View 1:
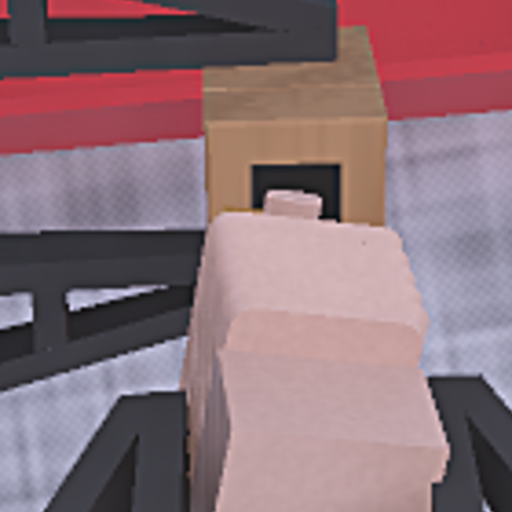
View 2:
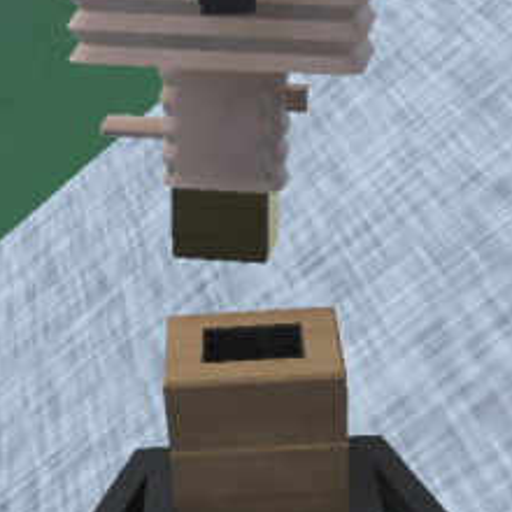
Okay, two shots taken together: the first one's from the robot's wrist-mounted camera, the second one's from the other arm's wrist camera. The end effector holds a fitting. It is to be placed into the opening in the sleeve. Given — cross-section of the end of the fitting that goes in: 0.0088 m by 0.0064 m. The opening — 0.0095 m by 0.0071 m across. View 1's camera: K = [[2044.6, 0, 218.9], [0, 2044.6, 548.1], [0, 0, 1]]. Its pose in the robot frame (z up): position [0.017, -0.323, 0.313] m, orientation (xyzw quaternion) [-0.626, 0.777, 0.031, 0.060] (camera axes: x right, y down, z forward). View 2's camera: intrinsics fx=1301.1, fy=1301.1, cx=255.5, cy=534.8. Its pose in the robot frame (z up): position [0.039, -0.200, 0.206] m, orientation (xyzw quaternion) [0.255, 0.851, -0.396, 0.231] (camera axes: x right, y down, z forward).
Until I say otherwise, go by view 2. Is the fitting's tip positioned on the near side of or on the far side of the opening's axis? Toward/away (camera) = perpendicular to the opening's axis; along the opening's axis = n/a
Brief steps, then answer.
View 2: tip at (226, 250), opening at (252, 342)
View 1: tip at (252, 257), opening at (296, 220)
Let g be the gap along the axis, d the offset away from view 2's camera, and s the offset to the right in view 2
s ≈ -2.0 mm
In view 2 it looks 8.6 mm out along the axis: 0.89 g + 0.46 d = 8.6
In view 1 it looks -3.8 mm across the axis (right is positive): 1.0 d - 0.09 s = -3.8
Solving: g = 11.7 mm, d = -4.0 mm
Answer: near side

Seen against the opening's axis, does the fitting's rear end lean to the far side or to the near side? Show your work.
Tip at (226, 250)
10 mm back along its center line: (226, 140)
If it were straight, that would be at (218, 143)
The difference has a component of 2.9 px to the far side
At about 3.78 px/mm, that's 2.9 / 3.78 = 0.8 mm
Its rear end leans asin(0.8 / 10) = 5° that way, so its tip points to the near side
Answer: far side

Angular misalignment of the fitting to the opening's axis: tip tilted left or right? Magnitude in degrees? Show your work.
Tip at (226, 250)
10 mm back along its center line: (226, 140)
If it were straight, that would be at (218, 143)
The difference has a component of 7.4 px right
At about 11.33 px/mm, that's 7.4 / 11.33 = 0.7 mm
Its rear end leans asin(0.7 / 10) = 4° that way, so its tip points left
Answer: left, 4°

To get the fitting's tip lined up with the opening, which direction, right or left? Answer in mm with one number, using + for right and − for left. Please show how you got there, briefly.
Tip at (226, 250), opening at (252, 342)
Gap along the axis ≈ 11.7 mm
Pushed straight in, it lands at (233, 362)
Its miss has a component of 20.3 px left
Scale that way ≈ 10.1 px/mm
Offset = 20.3 / 10.1 = 2.0 mm
Answer: 2.0

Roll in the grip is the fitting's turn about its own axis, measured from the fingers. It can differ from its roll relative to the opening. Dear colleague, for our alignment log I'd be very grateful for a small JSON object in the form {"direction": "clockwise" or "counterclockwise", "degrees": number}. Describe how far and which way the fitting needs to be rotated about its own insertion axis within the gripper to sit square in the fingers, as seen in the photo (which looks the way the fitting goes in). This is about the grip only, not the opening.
{"direction": "counterclockwise", "degrees": 14}

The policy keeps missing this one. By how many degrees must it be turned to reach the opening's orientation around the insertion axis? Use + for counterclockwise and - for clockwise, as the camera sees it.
11°

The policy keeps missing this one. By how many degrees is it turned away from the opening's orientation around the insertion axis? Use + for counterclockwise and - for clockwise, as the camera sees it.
-11°
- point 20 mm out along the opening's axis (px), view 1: (308, 325)
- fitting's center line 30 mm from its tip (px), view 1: (299, 467)
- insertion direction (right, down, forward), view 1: [-0.02, -0.54, 0.84]
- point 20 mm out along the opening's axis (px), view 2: (241, 145)
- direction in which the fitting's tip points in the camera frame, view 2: [-0.01, 0.86, 0.52]
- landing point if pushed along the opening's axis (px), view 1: (248, 200)
